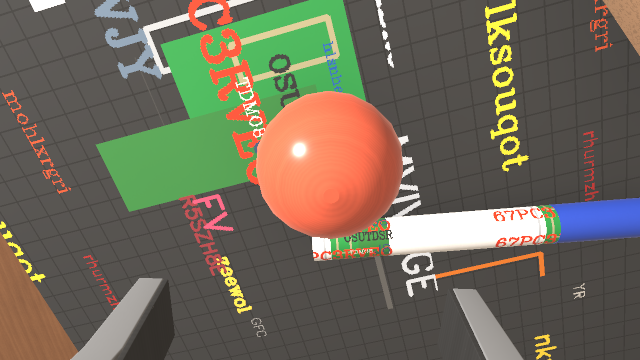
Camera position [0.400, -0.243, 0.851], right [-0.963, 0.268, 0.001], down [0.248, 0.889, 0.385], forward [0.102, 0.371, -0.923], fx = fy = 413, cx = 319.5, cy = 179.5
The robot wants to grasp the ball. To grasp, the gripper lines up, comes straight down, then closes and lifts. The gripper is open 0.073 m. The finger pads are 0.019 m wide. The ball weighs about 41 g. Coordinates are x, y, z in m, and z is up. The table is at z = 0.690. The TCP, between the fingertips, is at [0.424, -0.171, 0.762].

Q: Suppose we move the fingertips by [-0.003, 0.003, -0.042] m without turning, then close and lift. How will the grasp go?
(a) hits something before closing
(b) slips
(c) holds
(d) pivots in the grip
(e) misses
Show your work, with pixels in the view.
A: Open fingertips: [220, 235] and [419, 242]
Their height above the table: 0.029 m
Way in: clear.
The fingers overlap it by 0.014 m from their tips.
They meet a corner or a slope.
That's too steep for friction to hold.
Answer: b
